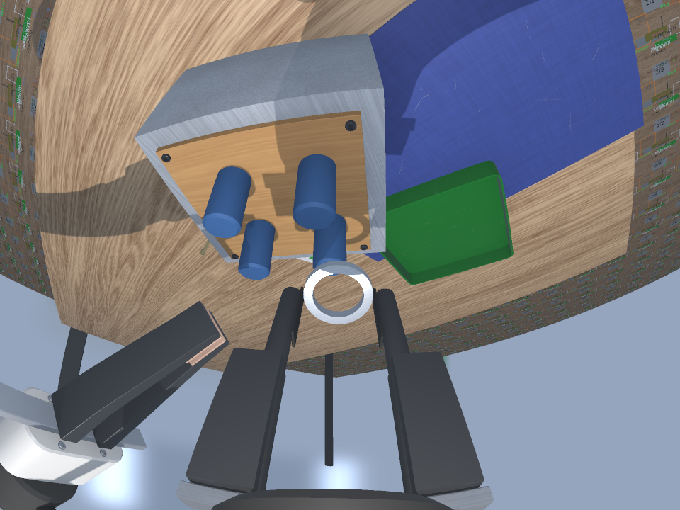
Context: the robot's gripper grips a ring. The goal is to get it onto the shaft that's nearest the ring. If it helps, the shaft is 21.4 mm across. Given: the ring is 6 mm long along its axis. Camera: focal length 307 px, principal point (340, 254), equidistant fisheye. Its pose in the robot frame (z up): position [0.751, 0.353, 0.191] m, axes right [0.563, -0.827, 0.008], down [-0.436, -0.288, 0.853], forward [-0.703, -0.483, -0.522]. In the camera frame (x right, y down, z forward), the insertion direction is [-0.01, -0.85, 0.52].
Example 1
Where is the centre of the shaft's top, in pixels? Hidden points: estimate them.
(329, 269)
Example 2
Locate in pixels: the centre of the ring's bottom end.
(338, 290)
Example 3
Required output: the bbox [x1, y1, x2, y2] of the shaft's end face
[315, 261, 344, 275]
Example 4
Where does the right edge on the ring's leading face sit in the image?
(372, 291)
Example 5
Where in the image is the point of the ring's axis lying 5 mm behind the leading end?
(338, 295)
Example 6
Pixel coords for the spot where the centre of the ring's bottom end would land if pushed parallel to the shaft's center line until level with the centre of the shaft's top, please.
(338, 265)
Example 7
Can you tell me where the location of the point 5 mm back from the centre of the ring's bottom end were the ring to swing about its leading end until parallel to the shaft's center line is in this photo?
(338, 298)
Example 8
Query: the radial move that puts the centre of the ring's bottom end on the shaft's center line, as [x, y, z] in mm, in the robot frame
[-6.2, 2.2, 0.0]
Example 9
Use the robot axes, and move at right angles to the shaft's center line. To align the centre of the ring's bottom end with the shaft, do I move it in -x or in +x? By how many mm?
6.2 mm -x
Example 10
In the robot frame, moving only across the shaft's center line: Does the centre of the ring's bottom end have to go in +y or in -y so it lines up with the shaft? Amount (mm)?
2.2 mm +y
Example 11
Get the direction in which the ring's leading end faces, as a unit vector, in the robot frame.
[-0.46, -0.32, -0.83]
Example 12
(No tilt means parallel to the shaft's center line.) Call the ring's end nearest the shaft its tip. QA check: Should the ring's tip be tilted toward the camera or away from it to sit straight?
The tip should be tilted 34° toward the camera.
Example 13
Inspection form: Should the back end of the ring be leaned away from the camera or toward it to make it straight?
The back end should be leaned 34° away from the camera.
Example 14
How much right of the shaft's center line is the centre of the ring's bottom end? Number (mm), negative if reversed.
5.2
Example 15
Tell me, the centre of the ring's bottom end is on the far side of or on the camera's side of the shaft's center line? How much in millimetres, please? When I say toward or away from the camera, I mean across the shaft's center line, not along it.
3.9 mm to the camera's side
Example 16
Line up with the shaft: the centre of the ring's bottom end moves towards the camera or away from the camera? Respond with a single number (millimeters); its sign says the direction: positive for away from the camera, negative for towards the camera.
3.9
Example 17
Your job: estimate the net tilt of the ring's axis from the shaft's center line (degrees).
34
